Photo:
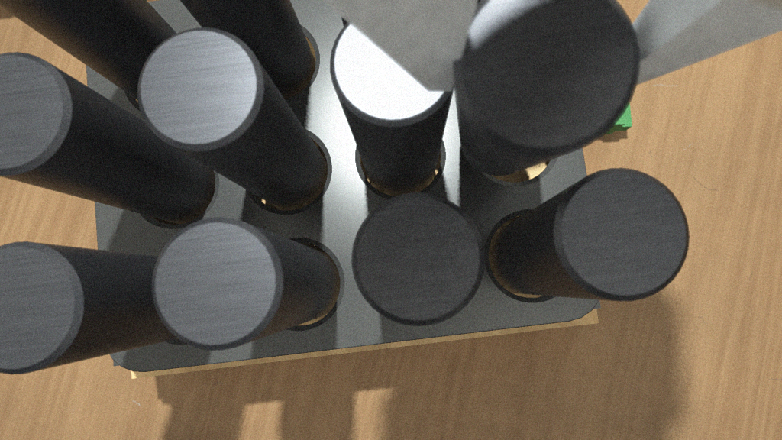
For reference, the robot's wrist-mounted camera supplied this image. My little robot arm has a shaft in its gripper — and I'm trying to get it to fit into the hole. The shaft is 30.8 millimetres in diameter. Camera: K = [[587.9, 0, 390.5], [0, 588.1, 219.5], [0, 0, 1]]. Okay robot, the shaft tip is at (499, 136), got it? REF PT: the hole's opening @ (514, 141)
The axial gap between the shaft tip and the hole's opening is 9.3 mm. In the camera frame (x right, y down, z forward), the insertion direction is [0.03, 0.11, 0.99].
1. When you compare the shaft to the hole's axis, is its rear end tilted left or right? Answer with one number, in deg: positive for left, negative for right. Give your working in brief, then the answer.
Bottom at (499, 136)
50 mm back along its center line: (508, 122)
If it were straight, that would be at (523, 96)
The difference has a component of 15.4 px left
At about 3.27 px/mm, that's 15.4 / 3.27 = 4.7 mm
Its rear end leans asin(4.7 / 50) = 5° that way, so its bottom points right
Final answer: 5
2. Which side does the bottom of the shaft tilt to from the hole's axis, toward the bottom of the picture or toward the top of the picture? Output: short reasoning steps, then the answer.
Bottom at (499, 136)
50 mm back along its center line: (508, 122)
If it were straight, that would be at (523, 96)
The difference has a component of 25.0 px toward the bottom of the picture
At about 3.16 px/mm, that's 25.0 / 3.16 = 7.9 mm
Its rear end leans asin(7.9 / 50) = 9° that way, so its bottom points toward the top of the picture
Final answer: Up
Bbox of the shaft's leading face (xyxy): [463, 100, 535, 172]
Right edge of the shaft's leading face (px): (535, 136)
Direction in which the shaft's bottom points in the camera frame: [0.13, -0.05, 0.99]
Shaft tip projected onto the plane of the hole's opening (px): (495, 142)
